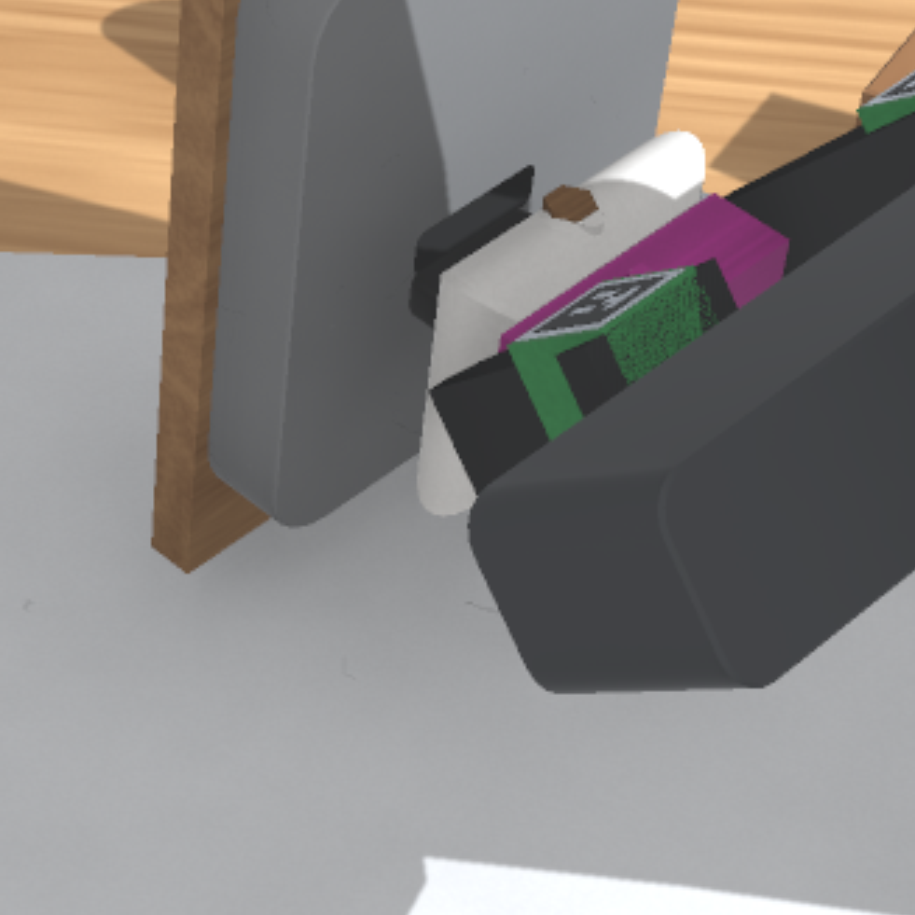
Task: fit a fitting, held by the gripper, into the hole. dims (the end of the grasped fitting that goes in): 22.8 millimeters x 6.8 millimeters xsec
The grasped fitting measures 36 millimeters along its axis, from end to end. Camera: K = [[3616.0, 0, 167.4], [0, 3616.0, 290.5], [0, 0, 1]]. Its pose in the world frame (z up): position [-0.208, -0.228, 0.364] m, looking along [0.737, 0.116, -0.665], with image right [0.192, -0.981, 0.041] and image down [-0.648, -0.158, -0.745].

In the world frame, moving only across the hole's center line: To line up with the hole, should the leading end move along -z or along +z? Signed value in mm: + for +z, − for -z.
5
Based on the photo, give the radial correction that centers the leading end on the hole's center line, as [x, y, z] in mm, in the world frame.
[1.6, -1.1, 5.5]
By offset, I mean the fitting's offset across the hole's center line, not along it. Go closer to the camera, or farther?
Closer.
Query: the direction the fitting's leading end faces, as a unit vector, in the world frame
[0.57, 0.82, 0.00]
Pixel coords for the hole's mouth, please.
(474, 218)
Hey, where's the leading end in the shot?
(465, 259)
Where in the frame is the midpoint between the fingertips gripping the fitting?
(587, 351)
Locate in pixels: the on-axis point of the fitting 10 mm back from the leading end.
(520, 296)
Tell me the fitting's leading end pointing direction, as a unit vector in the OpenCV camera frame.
[-0.69, -0.50, 0.52]
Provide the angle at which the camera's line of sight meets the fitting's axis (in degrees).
62°
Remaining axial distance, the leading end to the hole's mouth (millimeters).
1 mm
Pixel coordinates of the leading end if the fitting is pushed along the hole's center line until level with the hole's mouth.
(460, 256)
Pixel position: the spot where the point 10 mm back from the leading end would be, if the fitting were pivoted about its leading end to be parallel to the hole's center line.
(520, 296)
